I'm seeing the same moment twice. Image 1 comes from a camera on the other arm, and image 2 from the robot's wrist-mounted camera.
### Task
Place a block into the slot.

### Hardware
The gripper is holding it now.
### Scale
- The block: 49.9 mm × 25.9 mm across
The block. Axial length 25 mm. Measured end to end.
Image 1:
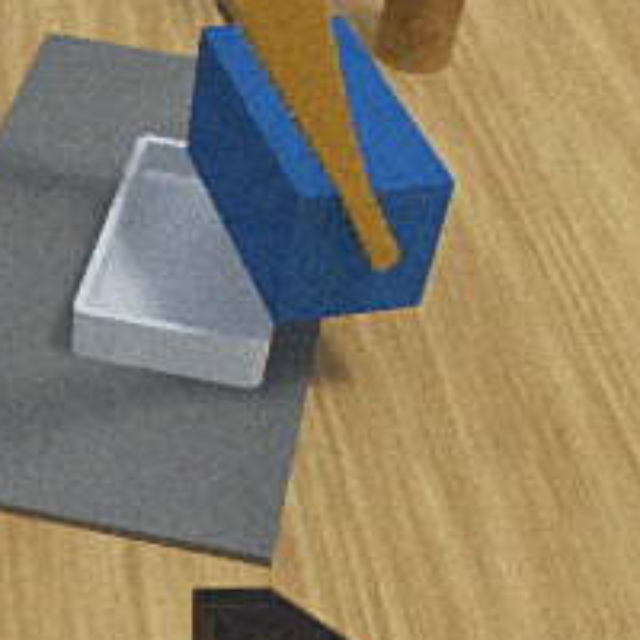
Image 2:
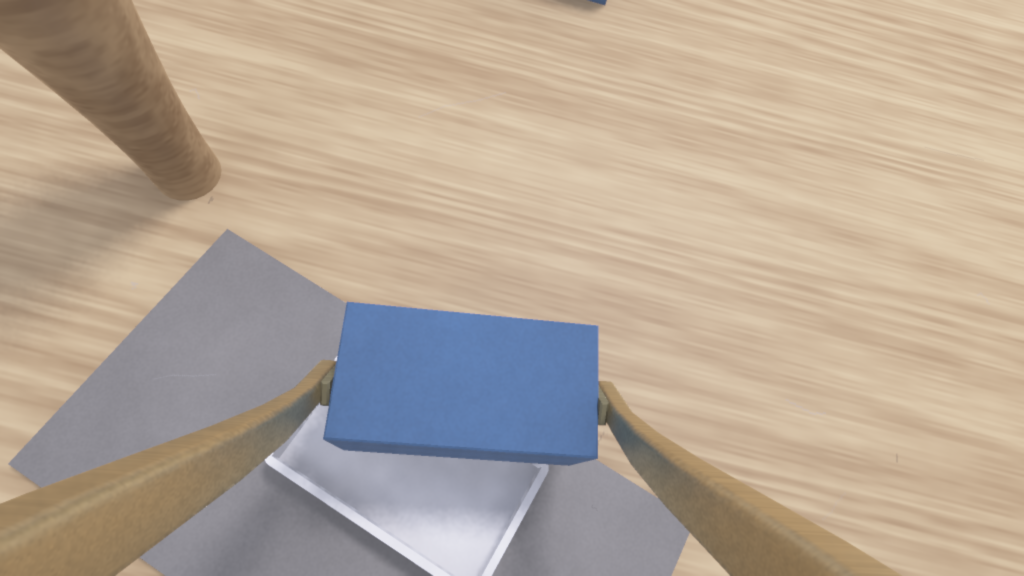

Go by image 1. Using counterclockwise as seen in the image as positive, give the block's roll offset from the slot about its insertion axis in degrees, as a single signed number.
28
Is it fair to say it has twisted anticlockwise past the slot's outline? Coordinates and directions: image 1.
Yes
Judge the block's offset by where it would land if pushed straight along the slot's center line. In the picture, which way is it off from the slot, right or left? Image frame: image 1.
right
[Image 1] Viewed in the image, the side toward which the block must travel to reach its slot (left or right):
Left
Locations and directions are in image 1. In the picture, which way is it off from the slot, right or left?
right
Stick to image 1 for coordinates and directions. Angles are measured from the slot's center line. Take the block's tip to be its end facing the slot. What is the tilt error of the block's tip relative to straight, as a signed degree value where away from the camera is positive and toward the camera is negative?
+2°
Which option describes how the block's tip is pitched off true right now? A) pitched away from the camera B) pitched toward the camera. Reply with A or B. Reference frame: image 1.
A
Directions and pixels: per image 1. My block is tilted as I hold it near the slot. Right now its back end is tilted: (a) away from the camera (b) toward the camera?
b
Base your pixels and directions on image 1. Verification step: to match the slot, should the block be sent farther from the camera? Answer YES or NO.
YES
